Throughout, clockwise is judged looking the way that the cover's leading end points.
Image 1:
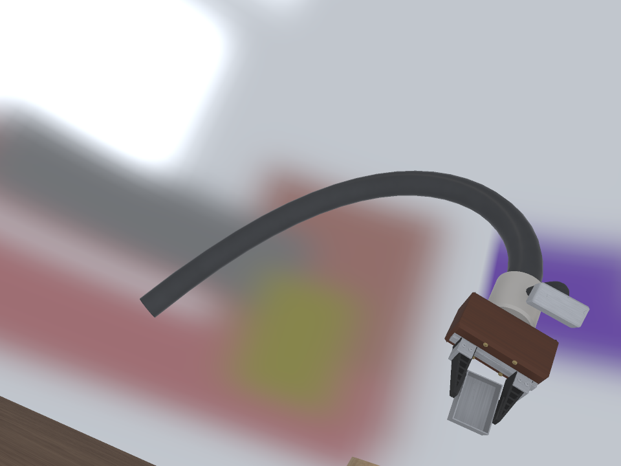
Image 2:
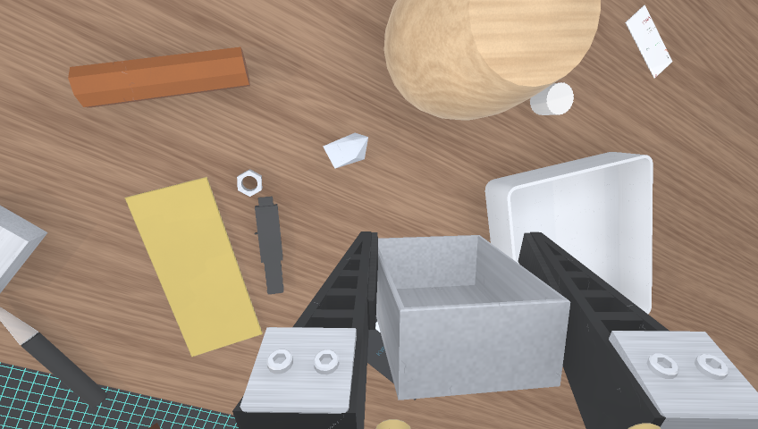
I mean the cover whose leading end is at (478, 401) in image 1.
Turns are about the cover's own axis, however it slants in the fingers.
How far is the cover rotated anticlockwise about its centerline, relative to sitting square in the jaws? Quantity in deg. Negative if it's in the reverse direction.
-9
